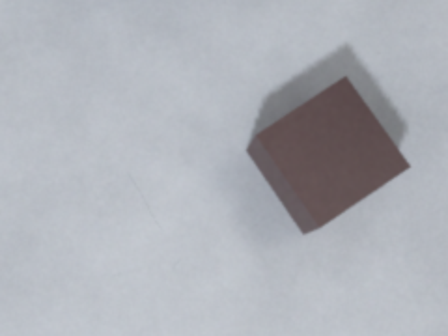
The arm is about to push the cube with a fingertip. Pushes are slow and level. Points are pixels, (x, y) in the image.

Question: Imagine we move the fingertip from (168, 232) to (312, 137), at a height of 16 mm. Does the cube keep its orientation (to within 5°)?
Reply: No
